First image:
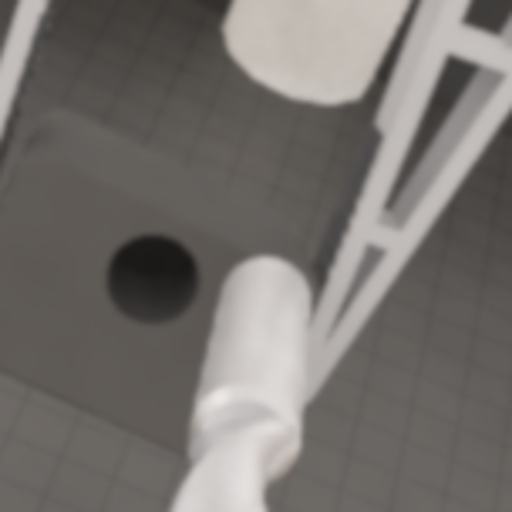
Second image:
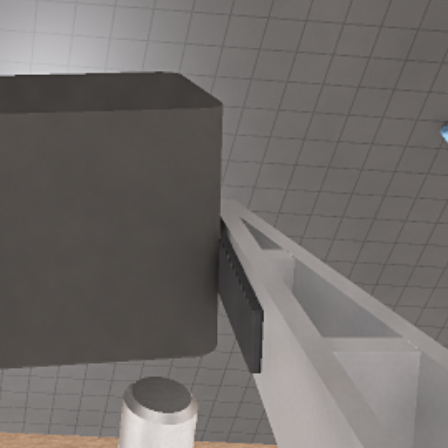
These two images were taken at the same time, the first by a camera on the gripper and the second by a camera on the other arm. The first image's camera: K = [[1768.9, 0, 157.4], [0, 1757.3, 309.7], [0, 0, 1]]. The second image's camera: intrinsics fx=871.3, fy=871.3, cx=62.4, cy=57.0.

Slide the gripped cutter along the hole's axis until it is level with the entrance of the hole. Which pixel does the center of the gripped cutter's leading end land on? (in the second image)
(162, 349)
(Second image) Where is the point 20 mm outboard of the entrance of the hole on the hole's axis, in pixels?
(69, 445)
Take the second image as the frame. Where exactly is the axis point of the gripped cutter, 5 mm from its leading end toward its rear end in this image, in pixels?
(158, 420)
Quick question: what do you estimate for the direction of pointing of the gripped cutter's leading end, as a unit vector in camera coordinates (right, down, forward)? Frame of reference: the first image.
[0.10, -0.30, 0.95]
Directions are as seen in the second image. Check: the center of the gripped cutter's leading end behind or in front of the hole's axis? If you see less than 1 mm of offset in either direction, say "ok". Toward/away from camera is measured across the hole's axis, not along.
In front
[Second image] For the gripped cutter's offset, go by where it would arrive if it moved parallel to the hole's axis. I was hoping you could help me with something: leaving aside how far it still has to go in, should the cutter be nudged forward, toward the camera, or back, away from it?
back
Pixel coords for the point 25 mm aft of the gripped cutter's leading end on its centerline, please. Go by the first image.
(257, 356)
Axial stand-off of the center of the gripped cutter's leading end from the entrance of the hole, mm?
8 mm
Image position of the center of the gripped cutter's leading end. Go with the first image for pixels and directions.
(266, 297)
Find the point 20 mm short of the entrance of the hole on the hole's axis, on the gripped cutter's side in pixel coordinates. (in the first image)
(152, 315)
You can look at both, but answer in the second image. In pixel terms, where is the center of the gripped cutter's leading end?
(161, 394)
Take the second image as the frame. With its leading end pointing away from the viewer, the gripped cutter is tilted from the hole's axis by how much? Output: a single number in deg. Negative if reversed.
-4.4
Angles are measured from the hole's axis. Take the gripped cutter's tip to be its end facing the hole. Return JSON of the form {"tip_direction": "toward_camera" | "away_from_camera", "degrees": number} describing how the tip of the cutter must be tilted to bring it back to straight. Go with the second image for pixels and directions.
{"tip_direction": "away_from_camera", "degrees": 4.4}
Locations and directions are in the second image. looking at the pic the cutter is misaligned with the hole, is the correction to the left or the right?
to the left
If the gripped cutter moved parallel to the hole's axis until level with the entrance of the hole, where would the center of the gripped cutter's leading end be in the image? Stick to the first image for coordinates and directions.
(262, 284)
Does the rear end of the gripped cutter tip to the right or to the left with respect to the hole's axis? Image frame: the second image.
Left
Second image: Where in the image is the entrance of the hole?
(69, 336)
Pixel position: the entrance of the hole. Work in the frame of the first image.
(152, 279)
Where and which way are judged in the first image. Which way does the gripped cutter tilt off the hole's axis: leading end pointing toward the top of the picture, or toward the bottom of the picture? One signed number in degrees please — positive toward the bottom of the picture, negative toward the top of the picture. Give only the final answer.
-2.8
